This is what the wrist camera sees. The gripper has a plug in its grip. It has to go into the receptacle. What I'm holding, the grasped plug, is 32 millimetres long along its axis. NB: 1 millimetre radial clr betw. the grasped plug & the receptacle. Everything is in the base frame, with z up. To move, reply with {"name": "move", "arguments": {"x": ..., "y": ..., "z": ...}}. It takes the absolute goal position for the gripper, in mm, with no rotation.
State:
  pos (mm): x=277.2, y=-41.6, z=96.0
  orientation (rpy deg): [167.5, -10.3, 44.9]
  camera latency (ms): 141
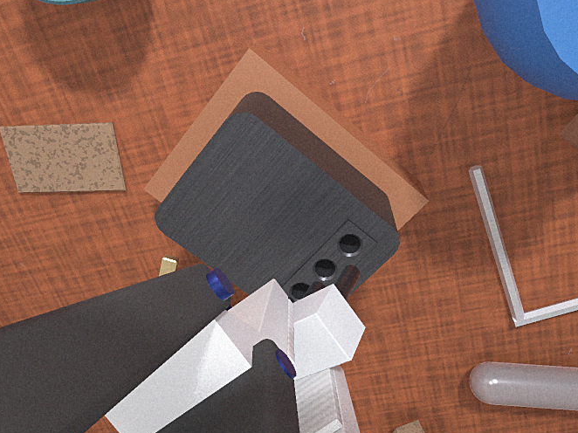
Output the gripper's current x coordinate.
277.2
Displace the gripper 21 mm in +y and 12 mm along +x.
{"name": "move", "arguments": {"x": 289.2, "y": -20.6, "z": 96.0}}
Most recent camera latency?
141 ms
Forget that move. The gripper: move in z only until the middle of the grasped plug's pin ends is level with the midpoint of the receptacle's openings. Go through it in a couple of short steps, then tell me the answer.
Now at x=277.2, y=-41.6, z=96.0
Move by x=0.0, y=0.0, z=-20.4
x: 277.2 + 0.0 = 277.2
y: -41.6 + 0.0 = -41.6
z: 96.0 - 20.4 = 75.6
Final answer: {"name": "move", "arguments": {"x": 277.2, "y": -41.6, "z": 75.6}}
